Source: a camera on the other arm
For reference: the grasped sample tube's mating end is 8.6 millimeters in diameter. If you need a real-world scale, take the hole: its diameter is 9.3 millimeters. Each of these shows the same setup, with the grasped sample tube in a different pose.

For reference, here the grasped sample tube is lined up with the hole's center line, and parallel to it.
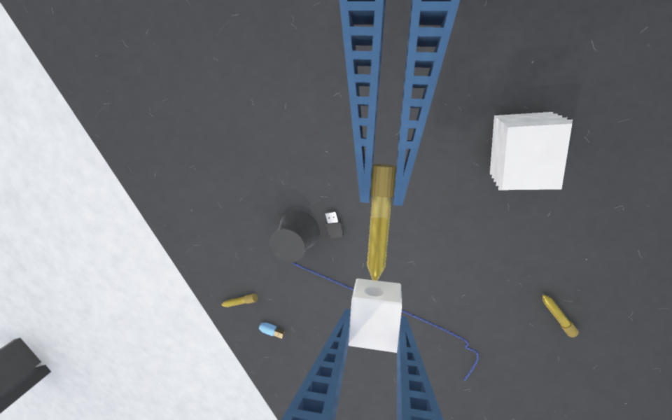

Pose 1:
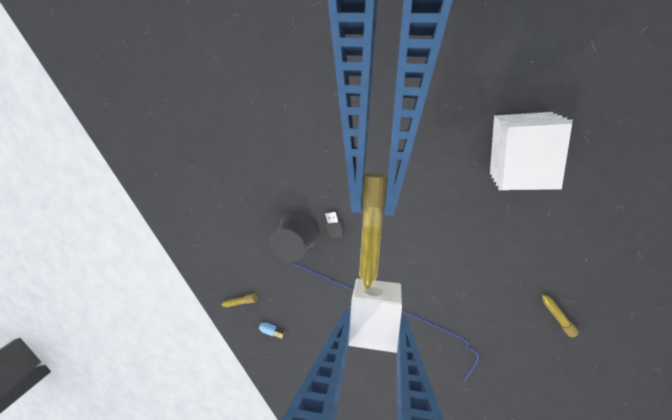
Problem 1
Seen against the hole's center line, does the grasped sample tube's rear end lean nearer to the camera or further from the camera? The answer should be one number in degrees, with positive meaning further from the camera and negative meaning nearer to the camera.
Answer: 0
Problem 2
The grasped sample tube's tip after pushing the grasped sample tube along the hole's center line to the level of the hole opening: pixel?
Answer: (366, 292)

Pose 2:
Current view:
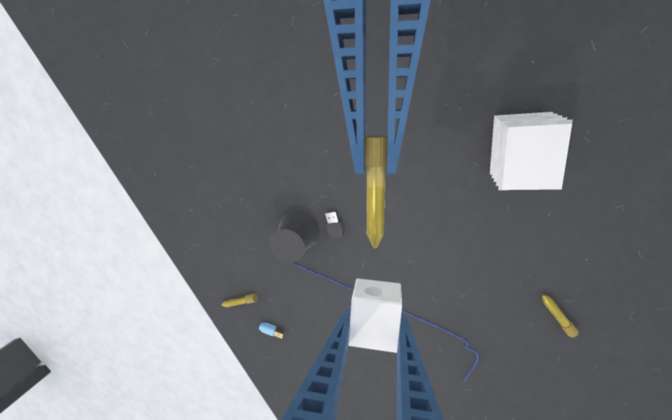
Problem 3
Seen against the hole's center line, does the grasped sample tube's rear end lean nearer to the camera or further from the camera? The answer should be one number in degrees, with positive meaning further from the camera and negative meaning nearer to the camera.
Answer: -5
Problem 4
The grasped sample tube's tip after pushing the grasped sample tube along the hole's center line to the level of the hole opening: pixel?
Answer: (372, 279)
